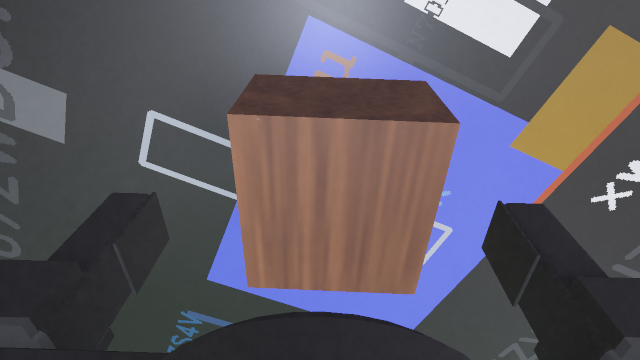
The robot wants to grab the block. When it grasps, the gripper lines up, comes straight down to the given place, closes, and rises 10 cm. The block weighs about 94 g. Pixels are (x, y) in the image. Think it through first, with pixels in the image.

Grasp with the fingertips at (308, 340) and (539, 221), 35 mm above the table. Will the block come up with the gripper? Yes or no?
Way in: clear.
The fingers overlap it by 3 mm from their tips.
They meet a corner or a slope.
That's too steep for friction to hold.
Answer: No
